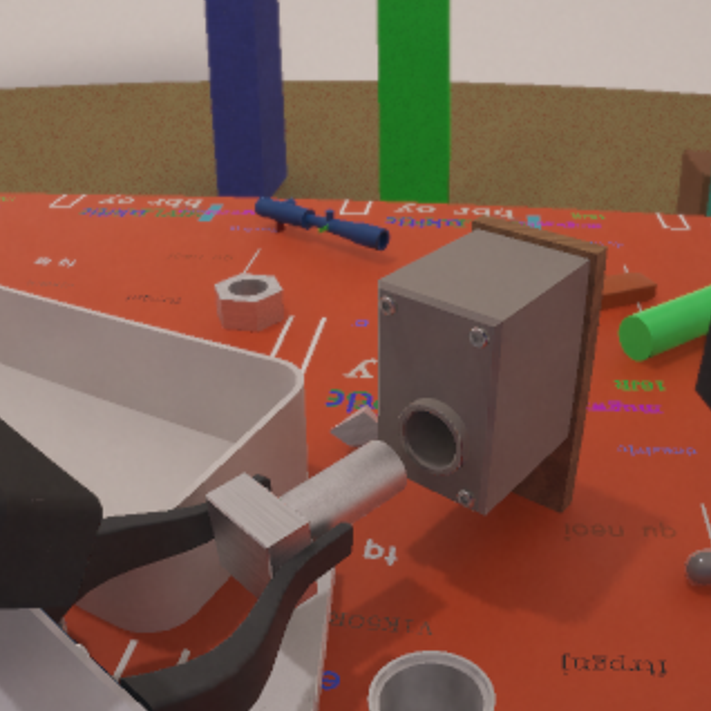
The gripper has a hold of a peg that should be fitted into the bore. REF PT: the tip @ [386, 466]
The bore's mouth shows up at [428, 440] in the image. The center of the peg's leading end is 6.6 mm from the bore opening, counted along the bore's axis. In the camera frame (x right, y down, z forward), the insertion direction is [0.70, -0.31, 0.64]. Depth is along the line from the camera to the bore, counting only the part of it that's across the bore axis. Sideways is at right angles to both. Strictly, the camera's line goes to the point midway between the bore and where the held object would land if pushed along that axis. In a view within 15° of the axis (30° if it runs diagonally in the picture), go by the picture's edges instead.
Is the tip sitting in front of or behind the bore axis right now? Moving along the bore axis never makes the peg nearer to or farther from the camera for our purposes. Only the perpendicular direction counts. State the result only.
behind

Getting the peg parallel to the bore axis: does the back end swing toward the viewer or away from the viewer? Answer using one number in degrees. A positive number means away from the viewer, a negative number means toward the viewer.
-8.2

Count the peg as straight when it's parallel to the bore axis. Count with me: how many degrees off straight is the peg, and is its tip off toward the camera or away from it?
8.2 degrees, toward the camera.
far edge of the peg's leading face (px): [374, 475]
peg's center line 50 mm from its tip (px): [249, 552]
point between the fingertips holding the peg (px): [307, 509]
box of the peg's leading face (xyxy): [365, 440, 407, 491]
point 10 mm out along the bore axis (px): [407, 456]
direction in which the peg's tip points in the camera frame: [0.78, -0.35, 0.52]
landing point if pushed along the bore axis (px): [399, 456]
